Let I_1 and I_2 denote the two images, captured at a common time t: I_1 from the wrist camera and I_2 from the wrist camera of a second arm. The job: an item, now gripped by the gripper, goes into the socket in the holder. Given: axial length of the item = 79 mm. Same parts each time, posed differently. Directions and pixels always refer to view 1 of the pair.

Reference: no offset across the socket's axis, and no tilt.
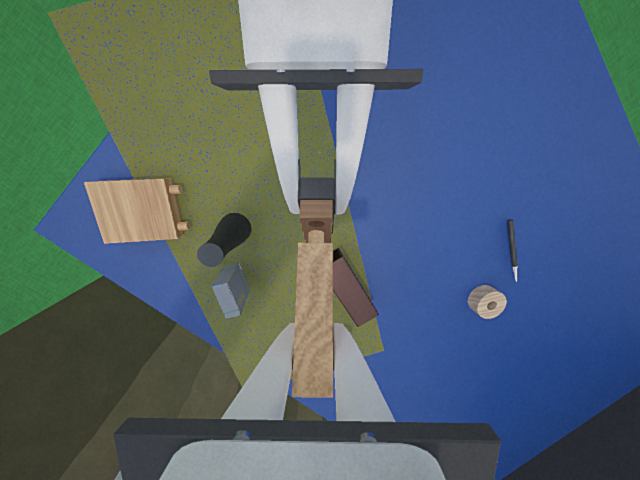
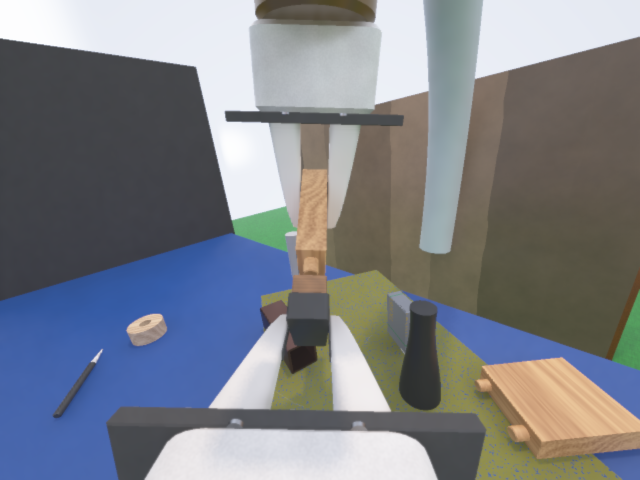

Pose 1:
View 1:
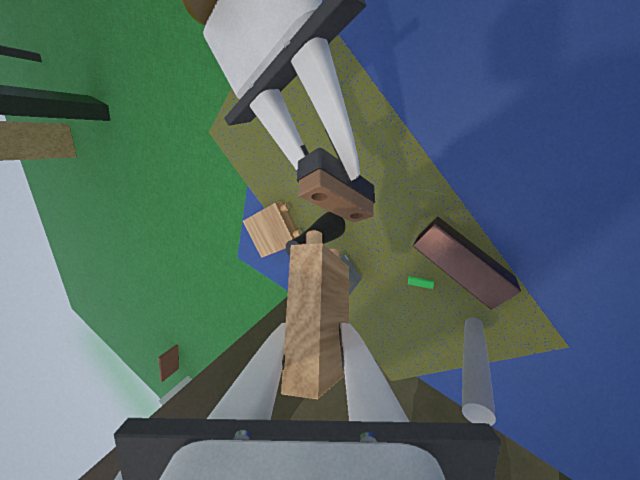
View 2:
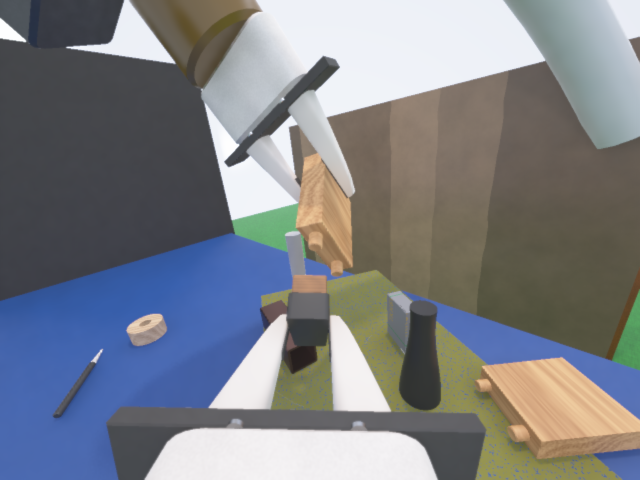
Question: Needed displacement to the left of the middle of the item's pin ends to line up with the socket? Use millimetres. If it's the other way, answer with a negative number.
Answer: -9.4

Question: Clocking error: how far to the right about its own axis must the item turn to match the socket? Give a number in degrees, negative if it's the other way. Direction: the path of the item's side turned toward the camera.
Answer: -25

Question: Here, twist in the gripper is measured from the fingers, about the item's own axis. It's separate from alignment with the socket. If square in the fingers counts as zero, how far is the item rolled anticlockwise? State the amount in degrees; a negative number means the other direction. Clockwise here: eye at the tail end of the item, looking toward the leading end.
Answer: +18

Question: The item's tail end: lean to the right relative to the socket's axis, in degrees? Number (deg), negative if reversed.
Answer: -1

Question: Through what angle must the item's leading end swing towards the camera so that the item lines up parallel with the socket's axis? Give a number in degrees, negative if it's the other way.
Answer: -1

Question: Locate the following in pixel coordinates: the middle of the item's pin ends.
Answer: (324, 242)

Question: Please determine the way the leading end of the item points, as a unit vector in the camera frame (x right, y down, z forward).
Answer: [0.03, -0.96, 0.29]

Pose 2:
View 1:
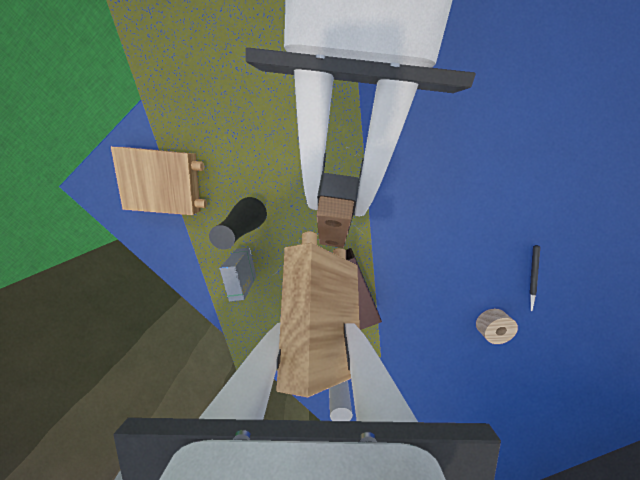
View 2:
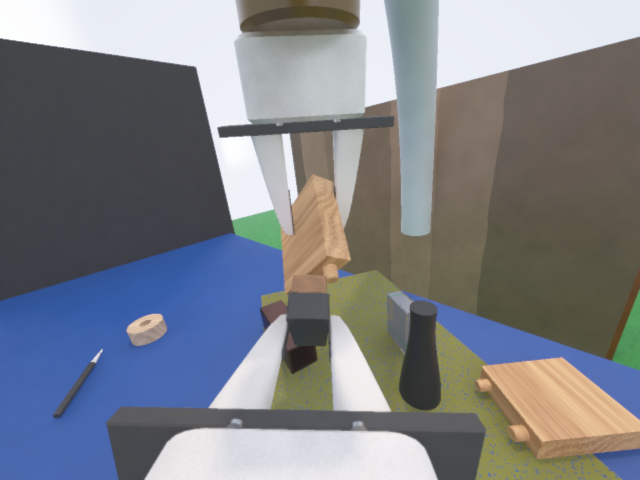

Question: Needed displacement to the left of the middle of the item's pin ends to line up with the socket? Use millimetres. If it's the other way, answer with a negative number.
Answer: -3.2

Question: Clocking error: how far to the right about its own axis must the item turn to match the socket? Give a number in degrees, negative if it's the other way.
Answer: +30

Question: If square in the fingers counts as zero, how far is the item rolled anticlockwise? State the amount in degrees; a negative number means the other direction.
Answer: +30

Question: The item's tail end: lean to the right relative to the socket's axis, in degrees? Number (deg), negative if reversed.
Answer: +9

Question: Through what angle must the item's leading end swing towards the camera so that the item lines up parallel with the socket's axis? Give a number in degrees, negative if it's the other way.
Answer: +2

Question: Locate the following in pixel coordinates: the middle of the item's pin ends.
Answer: (325, 242)

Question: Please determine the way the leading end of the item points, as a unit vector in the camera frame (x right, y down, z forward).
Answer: [0.01, -0.95, 0.30]

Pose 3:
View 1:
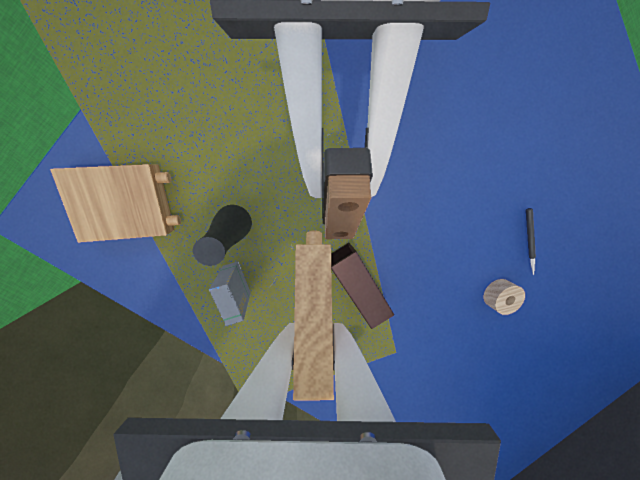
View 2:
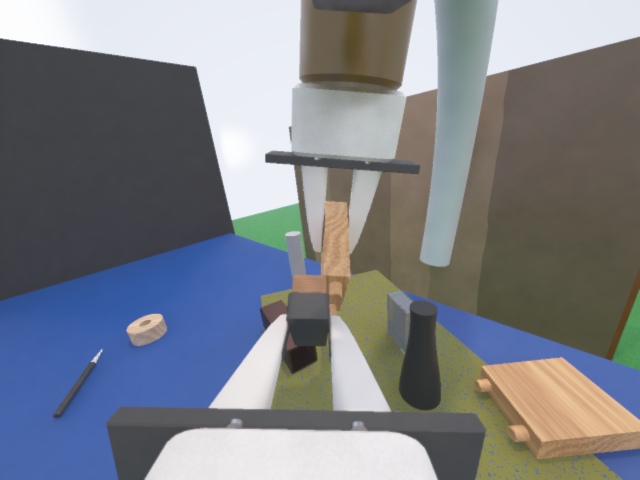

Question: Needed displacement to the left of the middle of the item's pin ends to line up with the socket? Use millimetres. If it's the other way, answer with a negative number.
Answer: -16.7

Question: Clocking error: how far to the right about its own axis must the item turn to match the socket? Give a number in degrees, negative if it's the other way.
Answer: +2

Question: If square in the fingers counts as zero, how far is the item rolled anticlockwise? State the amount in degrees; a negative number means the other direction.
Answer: 0

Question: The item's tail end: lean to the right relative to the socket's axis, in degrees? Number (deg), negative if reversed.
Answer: -1

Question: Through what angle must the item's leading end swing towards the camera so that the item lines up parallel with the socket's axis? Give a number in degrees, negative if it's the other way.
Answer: -3

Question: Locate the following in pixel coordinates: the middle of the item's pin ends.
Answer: (315, 241)

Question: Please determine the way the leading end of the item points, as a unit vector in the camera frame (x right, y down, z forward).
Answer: [-0.01, -0.97, 0.26]

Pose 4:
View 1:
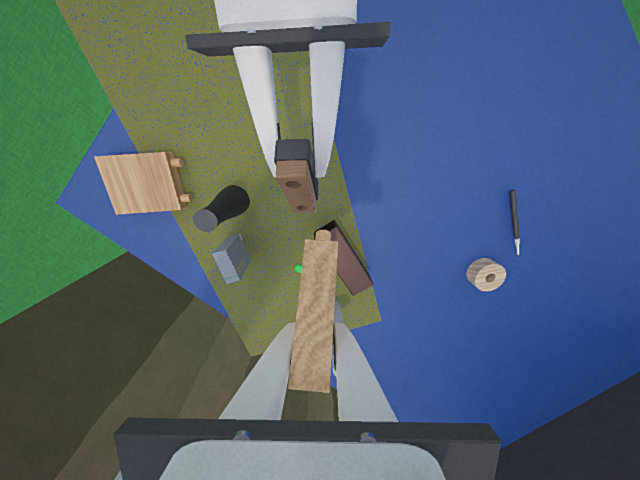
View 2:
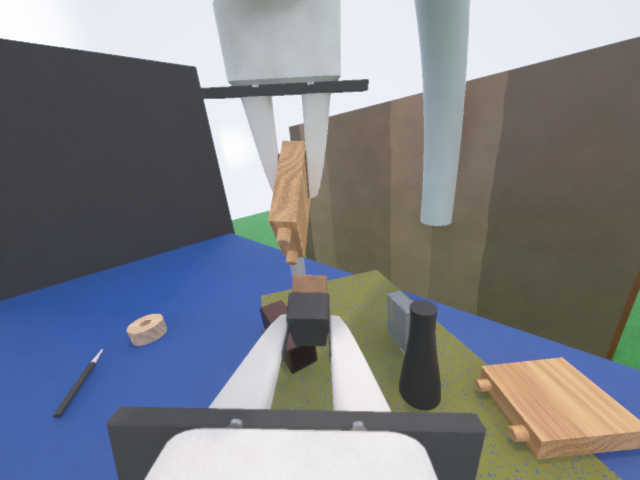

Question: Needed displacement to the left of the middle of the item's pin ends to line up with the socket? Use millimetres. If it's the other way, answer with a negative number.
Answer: +18.4

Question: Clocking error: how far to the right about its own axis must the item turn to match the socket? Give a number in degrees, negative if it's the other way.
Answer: -2

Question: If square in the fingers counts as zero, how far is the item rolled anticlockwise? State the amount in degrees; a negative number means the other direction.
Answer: +1

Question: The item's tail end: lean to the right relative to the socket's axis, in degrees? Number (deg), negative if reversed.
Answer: -4

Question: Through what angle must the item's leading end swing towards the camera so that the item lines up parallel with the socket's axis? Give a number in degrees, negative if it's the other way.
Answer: +9

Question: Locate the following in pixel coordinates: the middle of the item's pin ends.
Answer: (324, 244)

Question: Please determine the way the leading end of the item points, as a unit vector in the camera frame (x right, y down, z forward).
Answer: [0.08, -0.92, 0.39]

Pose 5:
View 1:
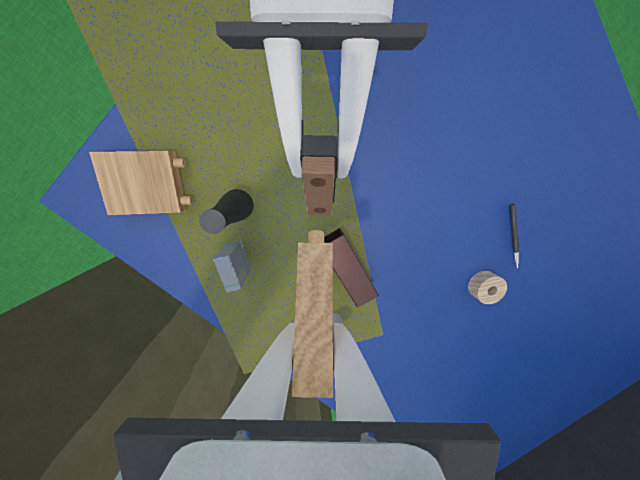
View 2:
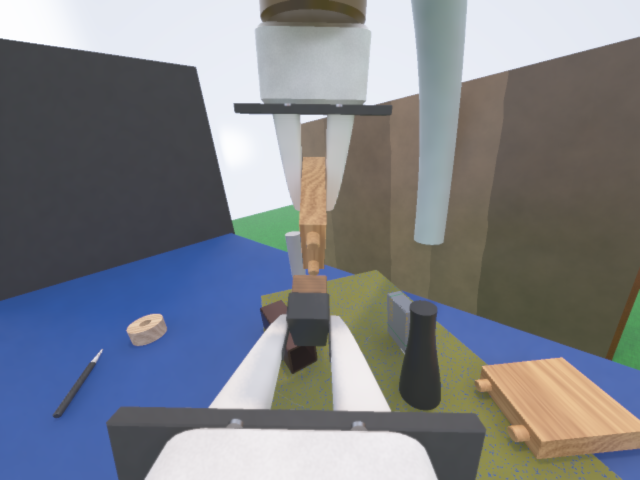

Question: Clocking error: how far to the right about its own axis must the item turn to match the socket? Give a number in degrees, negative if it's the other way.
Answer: 0

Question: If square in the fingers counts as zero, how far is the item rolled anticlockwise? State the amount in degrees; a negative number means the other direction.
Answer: 0

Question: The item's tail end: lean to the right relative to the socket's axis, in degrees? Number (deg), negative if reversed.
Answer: +1

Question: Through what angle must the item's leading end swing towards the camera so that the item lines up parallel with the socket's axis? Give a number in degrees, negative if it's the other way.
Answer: 0

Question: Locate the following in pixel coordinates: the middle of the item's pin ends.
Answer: (317, 242)

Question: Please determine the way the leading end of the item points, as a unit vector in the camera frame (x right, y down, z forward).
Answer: [0.01, -0.95, 0.30]
